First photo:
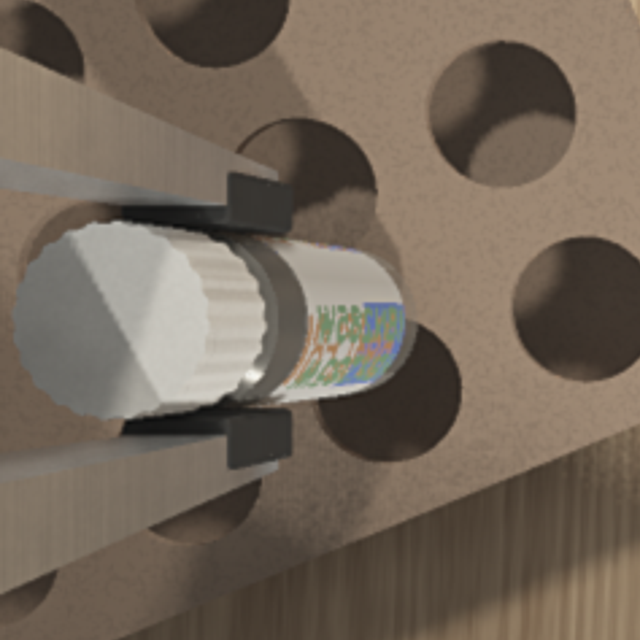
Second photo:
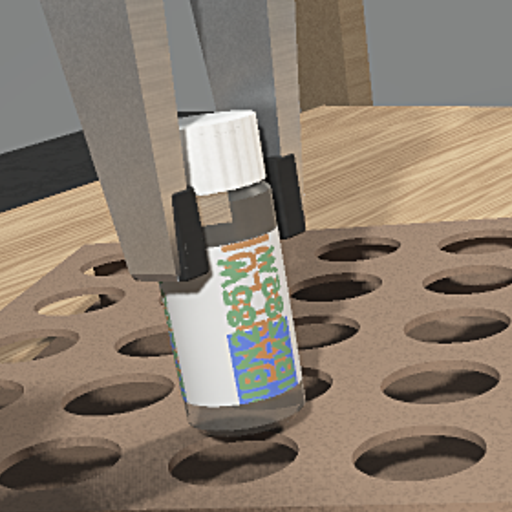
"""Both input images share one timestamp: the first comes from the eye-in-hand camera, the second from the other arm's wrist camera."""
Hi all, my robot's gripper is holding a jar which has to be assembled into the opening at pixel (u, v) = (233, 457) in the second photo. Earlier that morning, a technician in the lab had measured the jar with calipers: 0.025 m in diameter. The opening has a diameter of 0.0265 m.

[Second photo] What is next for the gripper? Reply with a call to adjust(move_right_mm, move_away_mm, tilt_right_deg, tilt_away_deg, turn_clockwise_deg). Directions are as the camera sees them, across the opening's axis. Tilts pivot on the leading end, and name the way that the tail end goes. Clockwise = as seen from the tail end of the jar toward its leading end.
adjust(-4.2, -12.7, 1, -4, 0)
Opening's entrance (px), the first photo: (386, 390)
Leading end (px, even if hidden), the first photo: (350, 320)
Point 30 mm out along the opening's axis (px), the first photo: (309, 409)
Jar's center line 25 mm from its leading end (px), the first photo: (271, 320)
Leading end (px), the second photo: (248, 418)
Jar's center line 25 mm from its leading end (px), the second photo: (226, 301)
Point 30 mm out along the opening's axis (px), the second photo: (209, 313)
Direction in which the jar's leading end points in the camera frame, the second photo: [0.14, 0.90, 0.41]
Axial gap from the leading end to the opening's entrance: 3 mm
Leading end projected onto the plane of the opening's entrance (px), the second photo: (250, 430)
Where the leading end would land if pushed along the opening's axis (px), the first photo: (357, 320)
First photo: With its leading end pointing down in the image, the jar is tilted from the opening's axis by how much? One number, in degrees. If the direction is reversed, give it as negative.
2
